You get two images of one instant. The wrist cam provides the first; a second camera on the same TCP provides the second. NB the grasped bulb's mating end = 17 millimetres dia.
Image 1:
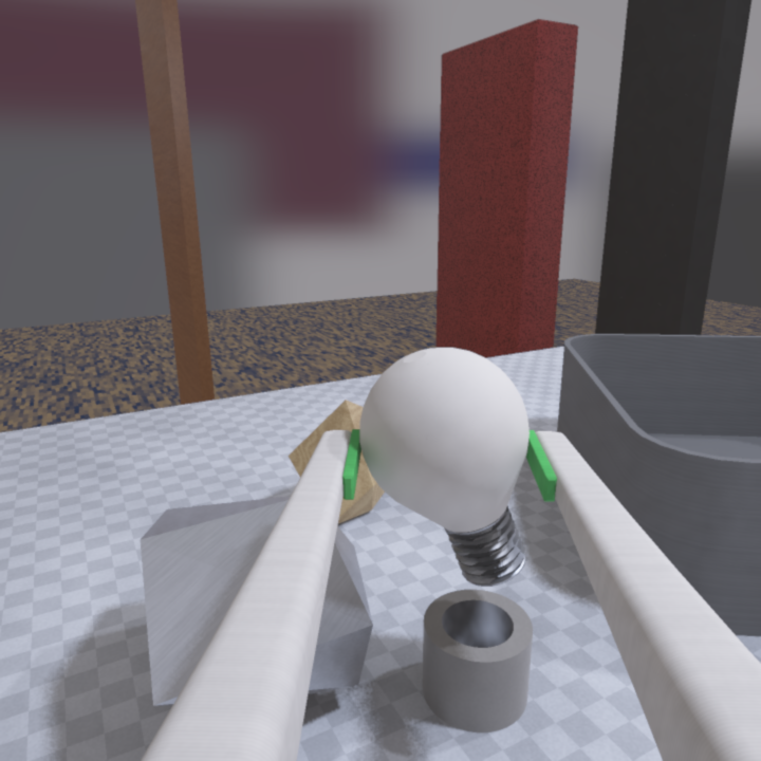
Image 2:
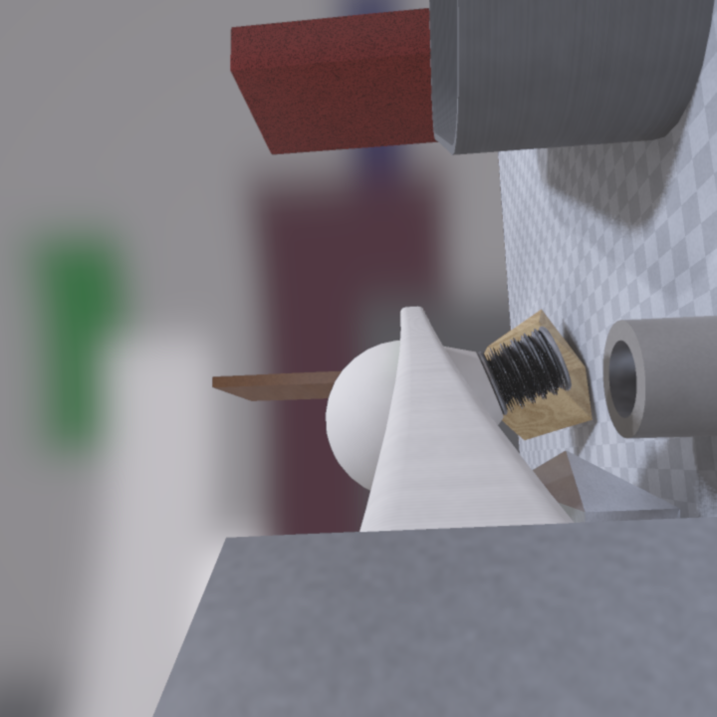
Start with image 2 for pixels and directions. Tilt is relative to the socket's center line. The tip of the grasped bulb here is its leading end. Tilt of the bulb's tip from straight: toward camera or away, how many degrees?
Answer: Toward, 5°

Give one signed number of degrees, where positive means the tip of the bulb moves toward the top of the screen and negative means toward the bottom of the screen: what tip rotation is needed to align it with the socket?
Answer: -20

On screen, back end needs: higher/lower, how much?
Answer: Higher, 20°

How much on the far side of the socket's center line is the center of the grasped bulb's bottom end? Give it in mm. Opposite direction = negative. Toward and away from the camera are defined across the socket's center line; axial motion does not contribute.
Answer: 3

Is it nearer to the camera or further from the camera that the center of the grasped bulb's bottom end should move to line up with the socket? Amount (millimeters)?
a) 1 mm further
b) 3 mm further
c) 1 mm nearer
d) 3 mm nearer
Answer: d
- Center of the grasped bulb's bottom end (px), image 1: (494, 564)
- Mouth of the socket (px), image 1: (477, 622)
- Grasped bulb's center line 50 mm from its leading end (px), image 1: (427, 390)
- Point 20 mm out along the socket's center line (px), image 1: (480, 553)
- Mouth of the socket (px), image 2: (622, 379)
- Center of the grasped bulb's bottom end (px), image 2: (557, 357)
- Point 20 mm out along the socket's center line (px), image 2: (532, 382)
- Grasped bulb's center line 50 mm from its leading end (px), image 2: (365, 434)
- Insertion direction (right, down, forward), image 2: [0.99, -0.04, -0.09]
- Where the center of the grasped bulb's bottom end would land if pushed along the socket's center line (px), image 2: (616, 354)
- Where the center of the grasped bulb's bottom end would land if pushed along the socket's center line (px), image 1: (492, 610)
